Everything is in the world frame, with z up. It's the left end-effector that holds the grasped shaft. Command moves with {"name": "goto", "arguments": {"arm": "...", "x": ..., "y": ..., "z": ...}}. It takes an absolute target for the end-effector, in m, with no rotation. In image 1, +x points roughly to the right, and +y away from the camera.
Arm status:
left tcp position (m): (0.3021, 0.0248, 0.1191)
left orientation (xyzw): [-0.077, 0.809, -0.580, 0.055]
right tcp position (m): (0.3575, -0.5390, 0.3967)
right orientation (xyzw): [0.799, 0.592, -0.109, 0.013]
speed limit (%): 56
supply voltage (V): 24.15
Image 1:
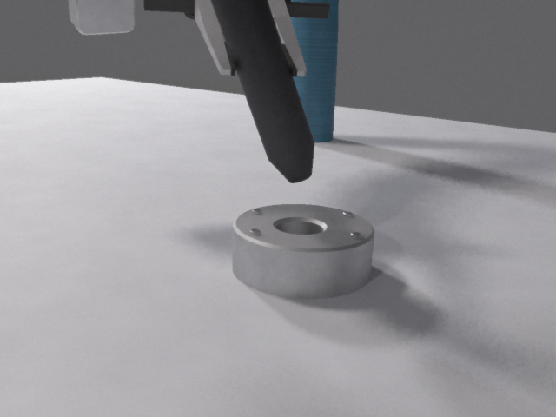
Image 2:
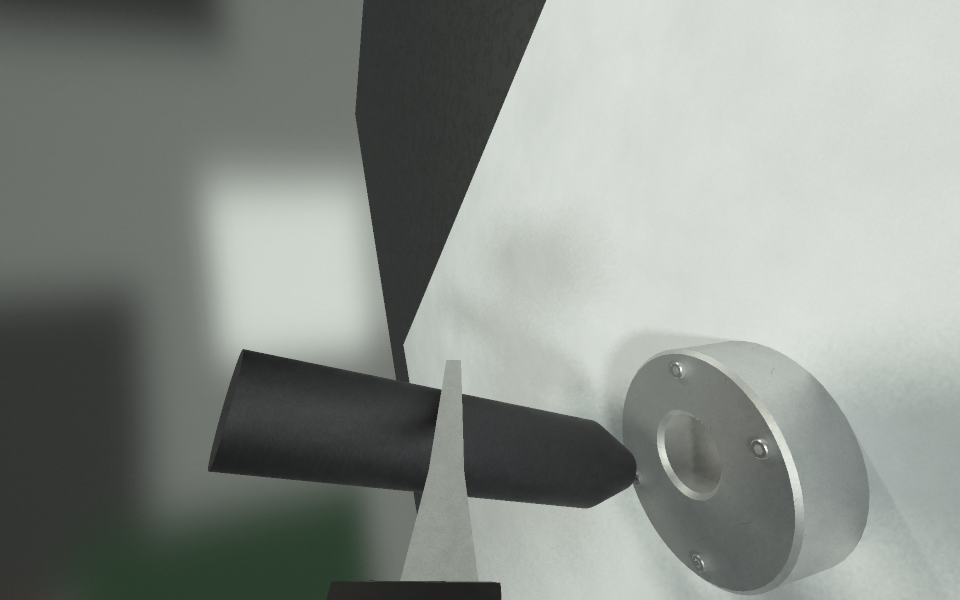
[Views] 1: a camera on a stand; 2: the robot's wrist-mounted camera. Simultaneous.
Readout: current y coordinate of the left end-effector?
0.0248
